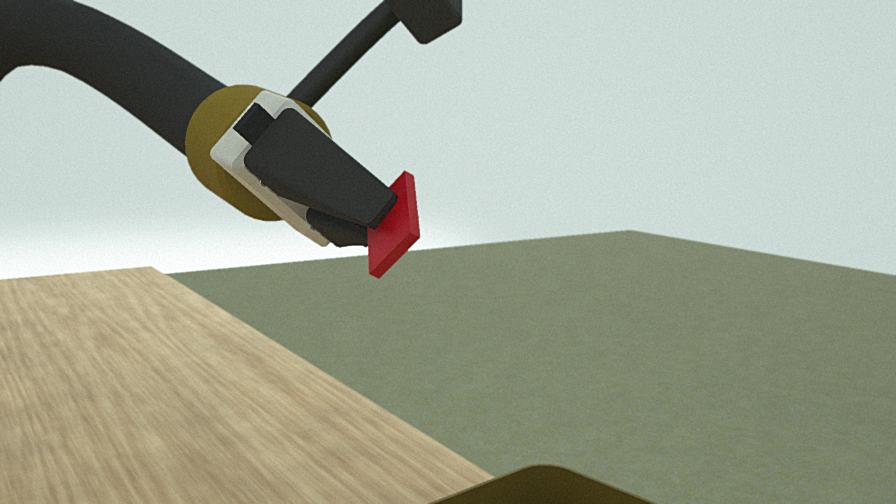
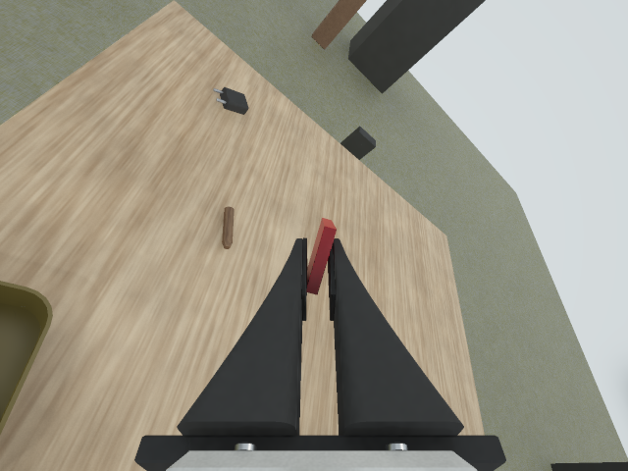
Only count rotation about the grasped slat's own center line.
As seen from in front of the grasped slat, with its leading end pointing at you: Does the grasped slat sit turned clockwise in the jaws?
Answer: no
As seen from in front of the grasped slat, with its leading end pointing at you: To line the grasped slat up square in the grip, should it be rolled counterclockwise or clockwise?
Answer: clockwise
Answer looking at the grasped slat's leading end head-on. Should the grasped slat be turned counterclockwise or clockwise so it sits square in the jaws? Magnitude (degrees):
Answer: clockwise, 15.9°
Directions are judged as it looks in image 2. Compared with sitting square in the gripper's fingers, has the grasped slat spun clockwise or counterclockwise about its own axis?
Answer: clockwise
